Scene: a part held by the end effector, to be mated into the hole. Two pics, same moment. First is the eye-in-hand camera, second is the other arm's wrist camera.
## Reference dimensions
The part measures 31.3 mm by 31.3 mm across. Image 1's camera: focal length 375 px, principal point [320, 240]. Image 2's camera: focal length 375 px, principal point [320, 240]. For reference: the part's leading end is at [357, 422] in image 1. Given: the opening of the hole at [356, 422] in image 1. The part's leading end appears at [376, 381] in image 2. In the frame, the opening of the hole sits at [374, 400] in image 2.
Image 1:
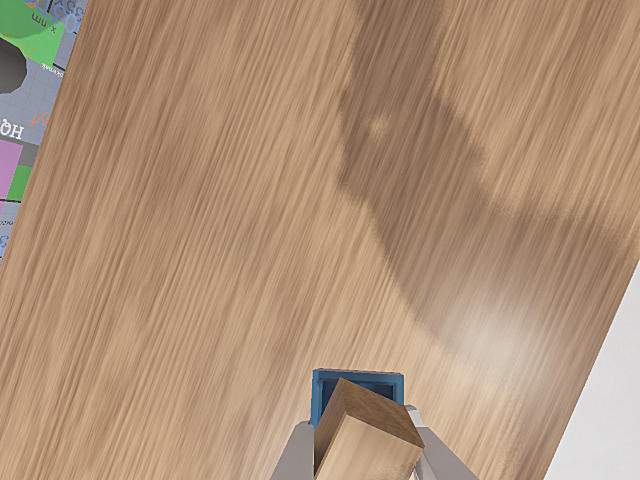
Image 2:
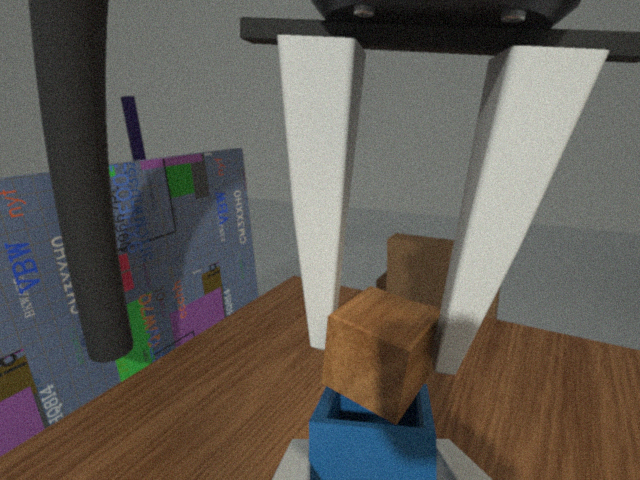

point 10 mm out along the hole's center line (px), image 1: [355, 426]
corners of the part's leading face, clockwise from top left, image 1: [341, 378], [402, 406], [373, 466], [312, 439]
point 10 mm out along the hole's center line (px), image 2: [374, 375]
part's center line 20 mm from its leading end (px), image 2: [382, 339]
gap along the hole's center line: 7 mm
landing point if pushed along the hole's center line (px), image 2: [376, 400]
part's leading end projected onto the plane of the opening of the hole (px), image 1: [358, 420]
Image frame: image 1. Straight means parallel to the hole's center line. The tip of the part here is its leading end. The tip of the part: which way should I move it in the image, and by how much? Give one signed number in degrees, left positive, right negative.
-7°
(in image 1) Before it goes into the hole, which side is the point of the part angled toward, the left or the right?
It's angled toward the left.
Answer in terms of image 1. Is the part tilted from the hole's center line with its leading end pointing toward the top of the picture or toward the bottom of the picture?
up
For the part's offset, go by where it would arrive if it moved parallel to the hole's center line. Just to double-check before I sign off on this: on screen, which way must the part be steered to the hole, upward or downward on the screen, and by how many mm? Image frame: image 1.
Downward, 1 mm
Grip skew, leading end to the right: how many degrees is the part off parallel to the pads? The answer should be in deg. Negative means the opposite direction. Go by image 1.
0
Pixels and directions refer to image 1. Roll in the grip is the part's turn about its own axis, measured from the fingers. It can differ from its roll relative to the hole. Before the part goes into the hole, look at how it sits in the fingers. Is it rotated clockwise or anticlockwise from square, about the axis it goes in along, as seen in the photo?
It's rotated clockwise from square.
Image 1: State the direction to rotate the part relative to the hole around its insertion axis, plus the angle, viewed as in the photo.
counterclockwise, 23°
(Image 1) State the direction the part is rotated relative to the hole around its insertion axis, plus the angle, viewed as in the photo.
clockwise, 23°
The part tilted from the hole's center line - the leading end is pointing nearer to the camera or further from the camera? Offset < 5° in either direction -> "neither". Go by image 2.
further
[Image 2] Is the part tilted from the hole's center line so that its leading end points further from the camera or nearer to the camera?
further
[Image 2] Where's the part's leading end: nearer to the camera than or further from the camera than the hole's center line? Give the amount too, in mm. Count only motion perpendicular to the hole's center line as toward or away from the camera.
1 mm further
